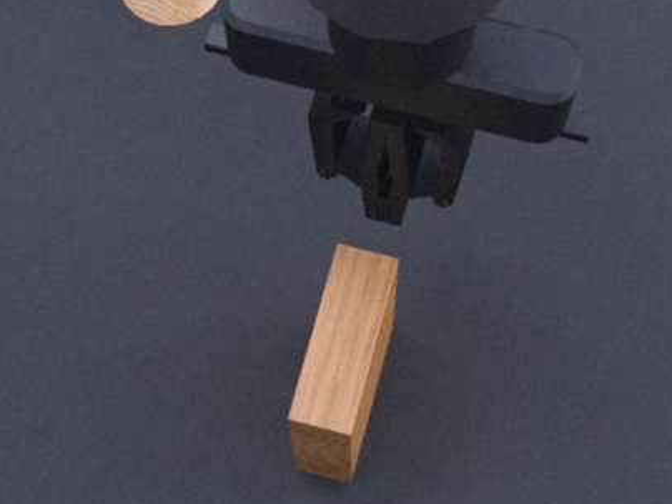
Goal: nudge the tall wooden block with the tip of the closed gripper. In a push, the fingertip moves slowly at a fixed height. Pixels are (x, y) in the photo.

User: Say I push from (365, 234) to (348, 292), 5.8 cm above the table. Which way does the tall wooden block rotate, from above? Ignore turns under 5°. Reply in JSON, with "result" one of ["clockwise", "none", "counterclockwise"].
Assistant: {"result": "none"}
